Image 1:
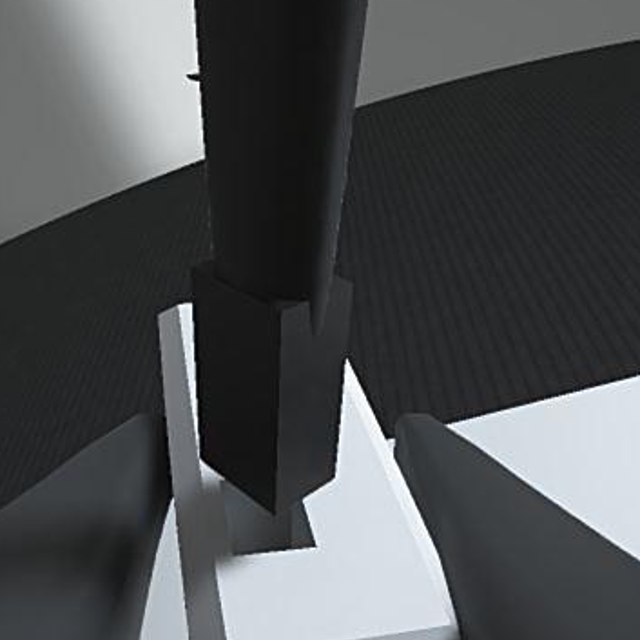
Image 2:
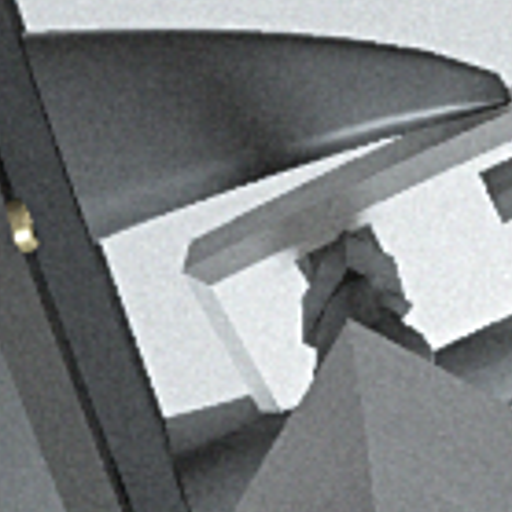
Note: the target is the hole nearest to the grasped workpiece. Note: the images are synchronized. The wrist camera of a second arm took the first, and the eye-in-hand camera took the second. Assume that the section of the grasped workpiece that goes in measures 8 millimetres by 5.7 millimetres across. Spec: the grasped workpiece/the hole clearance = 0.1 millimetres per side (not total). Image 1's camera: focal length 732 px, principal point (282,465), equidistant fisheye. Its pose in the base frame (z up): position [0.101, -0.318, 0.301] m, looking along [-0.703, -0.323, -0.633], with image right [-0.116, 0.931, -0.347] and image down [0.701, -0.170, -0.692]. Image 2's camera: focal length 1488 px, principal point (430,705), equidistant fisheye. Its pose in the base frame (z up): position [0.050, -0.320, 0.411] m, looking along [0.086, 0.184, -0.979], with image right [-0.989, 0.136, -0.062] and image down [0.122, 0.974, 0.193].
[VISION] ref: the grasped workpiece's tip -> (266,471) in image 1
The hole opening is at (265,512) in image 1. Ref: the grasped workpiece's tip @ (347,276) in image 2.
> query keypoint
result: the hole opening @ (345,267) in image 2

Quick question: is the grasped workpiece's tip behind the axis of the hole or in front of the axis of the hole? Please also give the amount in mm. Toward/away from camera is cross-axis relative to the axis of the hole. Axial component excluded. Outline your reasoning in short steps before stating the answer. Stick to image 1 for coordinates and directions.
Image 1: tip at (266,471), hole at (265,512)
Image 2: tip at (347,276), hole at (345,267)
Let g be the gap along the axis, d the offset away from image 1's camera, and s the offset to the right in image 1
s ≈ 0.0 mm
In image 1 it looks 2.9 mm out along the axis: 0.73 g + 0.68 d = 2.9
In image 2 it looks 0.1 mm across the axis (right is positive): 0.99 d + 0.16 s = 0.1
Solving: g = 3.9 mm, d = 0.1 mm
So: Behind, 0.1 mm
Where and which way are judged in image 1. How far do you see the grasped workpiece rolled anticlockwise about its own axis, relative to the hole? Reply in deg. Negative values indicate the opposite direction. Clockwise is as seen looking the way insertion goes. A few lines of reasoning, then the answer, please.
Across its tip, its midline runs from (237,488) to (293,455)
Matched to the hole, that would run from (228,475) to (303,468)
So it's rolled about 33° anticlockwise
So: 33
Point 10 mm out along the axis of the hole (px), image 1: (267,401)
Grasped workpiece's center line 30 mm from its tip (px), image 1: (276,24)
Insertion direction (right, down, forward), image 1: [-0.03, 0.77, 0.64]
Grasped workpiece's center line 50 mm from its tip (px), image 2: (375,470)
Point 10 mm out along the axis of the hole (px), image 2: (348,293)
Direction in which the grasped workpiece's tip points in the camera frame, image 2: [-0.09, -0.52, 0.85]
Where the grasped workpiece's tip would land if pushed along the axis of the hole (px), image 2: (346,266)
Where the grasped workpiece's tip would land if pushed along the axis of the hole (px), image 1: (265,511)
